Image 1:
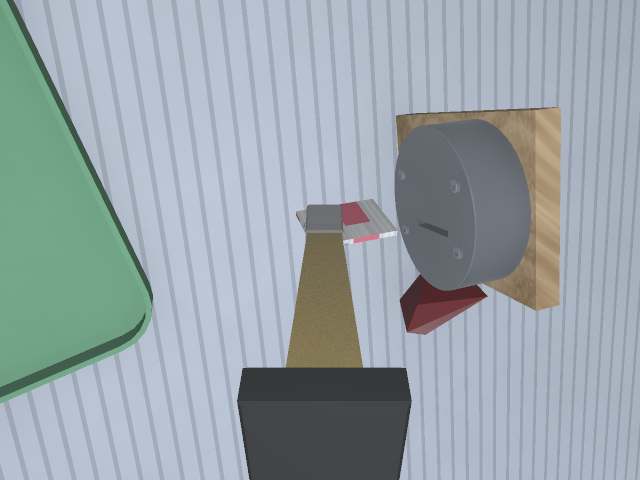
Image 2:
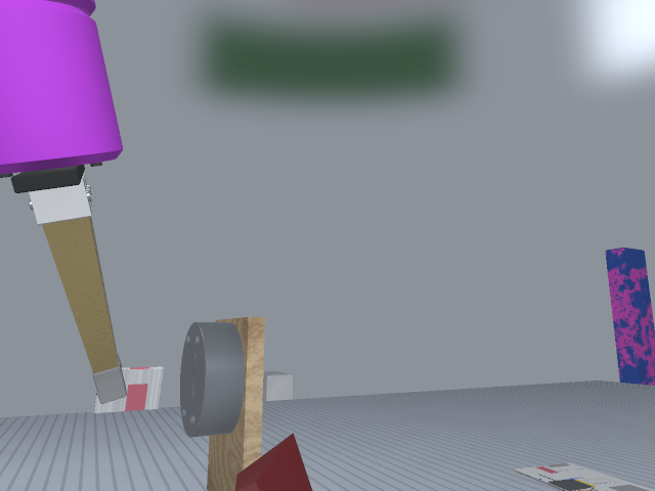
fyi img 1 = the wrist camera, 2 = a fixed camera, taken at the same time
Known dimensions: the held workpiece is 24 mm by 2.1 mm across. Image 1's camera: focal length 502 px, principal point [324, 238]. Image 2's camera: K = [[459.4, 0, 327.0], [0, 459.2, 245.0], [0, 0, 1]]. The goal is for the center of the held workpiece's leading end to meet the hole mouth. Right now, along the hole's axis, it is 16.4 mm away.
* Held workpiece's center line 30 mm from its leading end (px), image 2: [100, 390]
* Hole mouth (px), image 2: [194, 376]
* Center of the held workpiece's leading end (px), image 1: [384, 216]
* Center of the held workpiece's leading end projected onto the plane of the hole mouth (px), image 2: [191, 386]
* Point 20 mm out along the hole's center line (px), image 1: [383, 236]
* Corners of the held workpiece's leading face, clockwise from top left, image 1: [372, 198], [397, 230], [397, 235], [372, 203]
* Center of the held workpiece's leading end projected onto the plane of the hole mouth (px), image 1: [423, 209]
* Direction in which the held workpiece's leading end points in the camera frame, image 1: [0.95, -0.17, 0.25]
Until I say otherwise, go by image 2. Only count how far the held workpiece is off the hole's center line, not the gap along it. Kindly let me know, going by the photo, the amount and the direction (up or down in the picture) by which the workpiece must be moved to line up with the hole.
Up, 5.7 mm
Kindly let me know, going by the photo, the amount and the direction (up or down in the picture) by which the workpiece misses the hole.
Down, 5.7 mm
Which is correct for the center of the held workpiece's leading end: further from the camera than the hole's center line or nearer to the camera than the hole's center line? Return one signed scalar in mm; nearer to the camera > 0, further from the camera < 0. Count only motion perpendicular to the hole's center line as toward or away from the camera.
-6.8
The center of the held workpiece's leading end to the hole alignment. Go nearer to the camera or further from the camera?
Nearer
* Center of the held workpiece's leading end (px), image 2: [160, 387]
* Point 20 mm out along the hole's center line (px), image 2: [156, 377]
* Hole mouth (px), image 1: [431, 227]
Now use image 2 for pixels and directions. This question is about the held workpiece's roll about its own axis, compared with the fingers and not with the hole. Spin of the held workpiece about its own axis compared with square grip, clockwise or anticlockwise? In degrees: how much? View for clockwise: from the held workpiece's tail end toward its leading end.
0 degrees
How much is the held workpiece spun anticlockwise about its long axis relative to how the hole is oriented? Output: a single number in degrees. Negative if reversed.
-21
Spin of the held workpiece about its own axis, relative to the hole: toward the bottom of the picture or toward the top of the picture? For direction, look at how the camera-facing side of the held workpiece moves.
Down
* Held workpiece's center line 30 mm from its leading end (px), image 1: [309, 229]
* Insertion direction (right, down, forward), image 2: [0.88, 0.09, 0.47]
